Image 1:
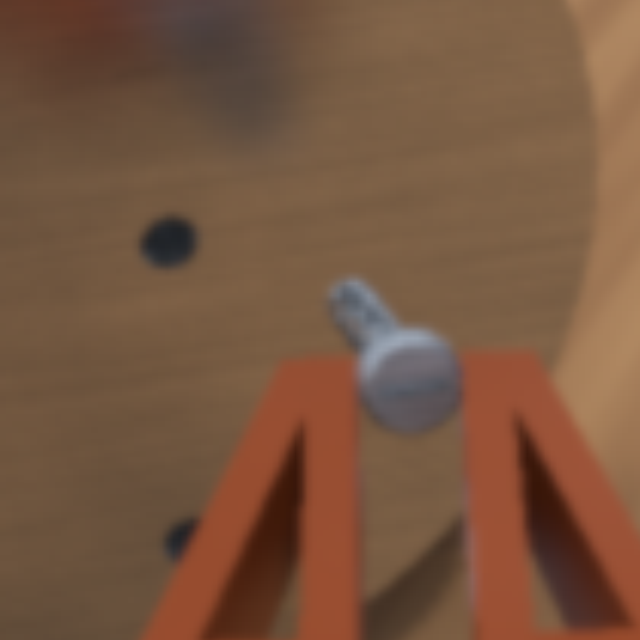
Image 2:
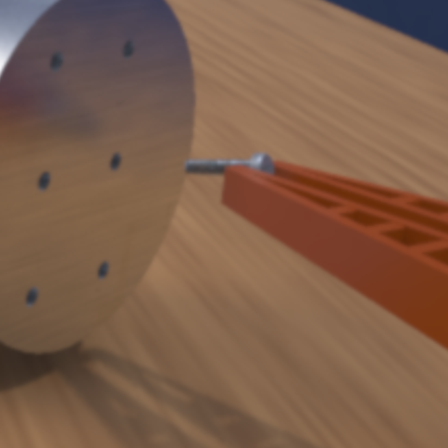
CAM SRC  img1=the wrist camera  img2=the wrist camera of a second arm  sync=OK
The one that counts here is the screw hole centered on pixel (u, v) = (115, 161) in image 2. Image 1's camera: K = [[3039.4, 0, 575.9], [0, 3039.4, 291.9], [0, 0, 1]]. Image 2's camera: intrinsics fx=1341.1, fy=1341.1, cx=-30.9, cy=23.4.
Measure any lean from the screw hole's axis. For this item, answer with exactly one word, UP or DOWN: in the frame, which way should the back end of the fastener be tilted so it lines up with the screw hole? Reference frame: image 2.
DOWN

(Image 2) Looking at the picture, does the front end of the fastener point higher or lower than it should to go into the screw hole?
lower

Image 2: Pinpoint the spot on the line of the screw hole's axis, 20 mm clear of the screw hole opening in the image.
(201, 188)

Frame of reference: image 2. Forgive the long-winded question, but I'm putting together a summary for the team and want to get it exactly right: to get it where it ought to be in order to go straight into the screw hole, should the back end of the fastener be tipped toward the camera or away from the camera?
Away

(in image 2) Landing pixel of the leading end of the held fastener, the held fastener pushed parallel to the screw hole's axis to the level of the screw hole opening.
(140, 152)

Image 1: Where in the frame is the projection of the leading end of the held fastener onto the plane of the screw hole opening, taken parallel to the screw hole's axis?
(304, 214)

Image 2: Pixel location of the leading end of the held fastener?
(188, 167)

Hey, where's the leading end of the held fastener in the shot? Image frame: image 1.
(350, 302)

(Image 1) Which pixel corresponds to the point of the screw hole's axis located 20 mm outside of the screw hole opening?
(242, 408)

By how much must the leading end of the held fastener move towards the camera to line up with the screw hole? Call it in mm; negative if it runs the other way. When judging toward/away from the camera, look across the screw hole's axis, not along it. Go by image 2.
8

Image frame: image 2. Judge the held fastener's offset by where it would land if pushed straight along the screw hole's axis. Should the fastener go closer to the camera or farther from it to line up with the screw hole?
Closer

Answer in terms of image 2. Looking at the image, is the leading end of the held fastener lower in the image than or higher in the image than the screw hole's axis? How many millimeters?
Higher, 3 mm

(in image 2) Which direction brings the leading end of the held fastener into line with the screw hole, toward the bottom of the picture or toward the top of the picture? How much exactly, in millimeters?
Down, 3 mm

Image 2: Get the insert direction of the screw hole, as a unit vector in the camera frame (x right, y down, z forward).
[-0.74, -0.19, 0.64]

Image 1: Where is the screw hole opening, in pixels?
(169, 243)

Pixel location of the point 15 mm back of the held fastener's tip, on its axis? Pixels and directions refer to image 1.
(403, 373)

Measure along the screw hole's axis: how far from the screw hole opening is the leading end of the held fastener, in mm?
11 mm
